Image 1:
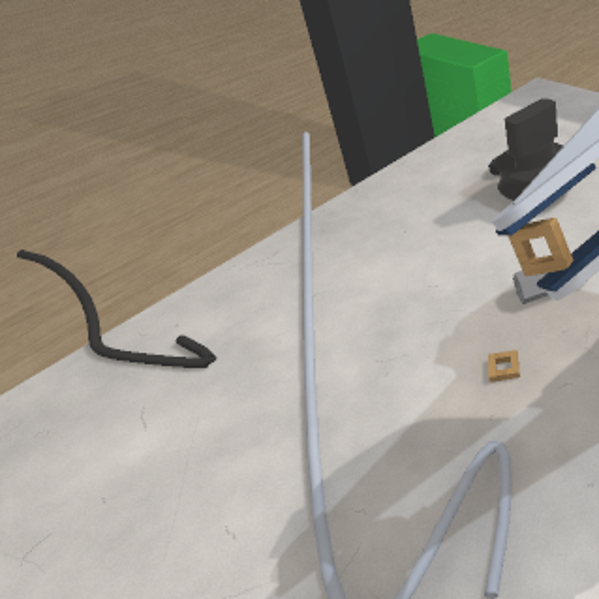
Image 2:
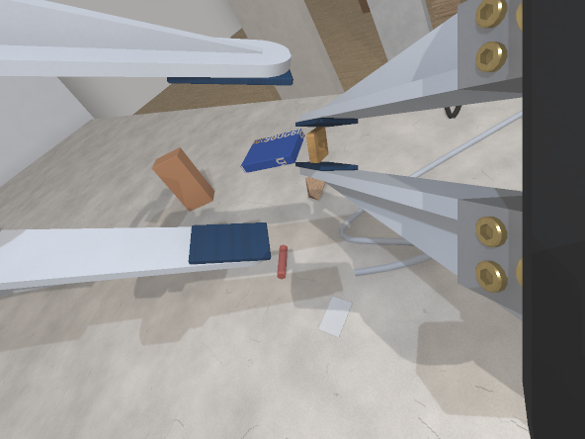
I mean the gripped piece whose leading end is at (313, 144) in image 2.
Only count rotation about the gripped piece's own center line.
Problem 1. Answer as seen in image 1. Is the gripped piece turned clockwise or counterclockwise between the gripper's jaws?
clockwise
